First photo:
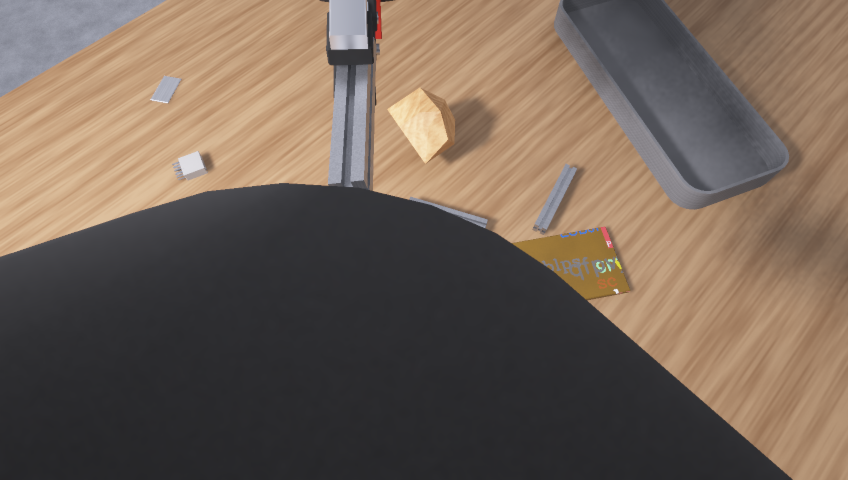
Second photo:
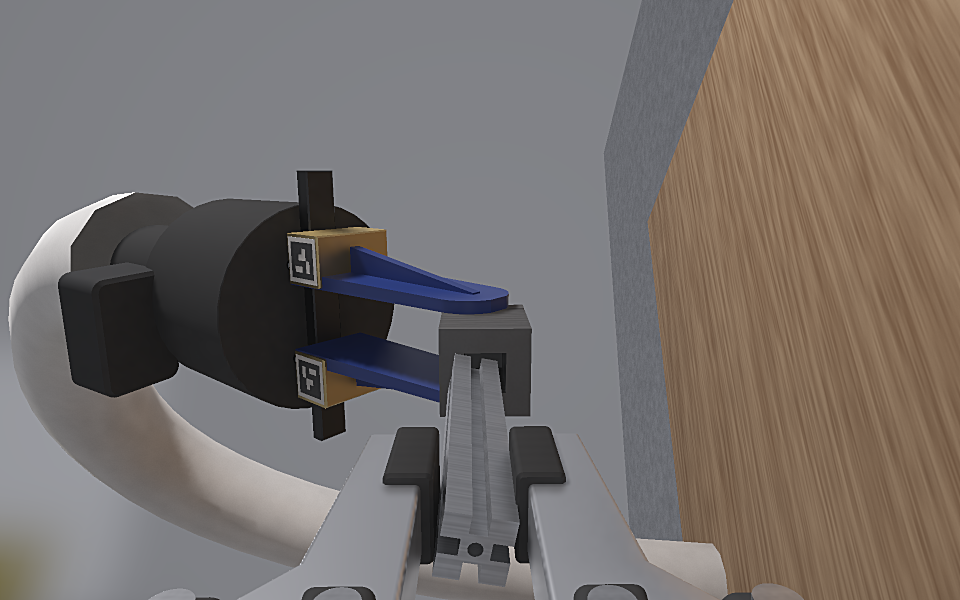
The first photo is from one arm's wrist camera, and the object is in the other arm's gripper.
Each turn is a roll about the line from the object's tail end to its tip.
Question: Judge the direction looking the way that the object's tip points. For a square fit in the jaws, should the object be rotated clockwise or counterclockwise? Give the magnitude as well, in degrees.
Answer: 11° counterclockwise

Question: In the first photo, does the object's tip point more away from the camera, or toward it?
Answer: toward

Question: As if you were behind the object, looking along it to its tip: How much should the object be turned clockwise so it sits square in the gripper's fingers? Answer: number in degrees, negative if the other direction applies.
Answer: -11

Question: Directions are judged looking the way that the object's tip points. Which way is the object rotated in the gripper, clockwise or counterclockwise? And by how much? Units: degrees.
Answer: 11° clockwise
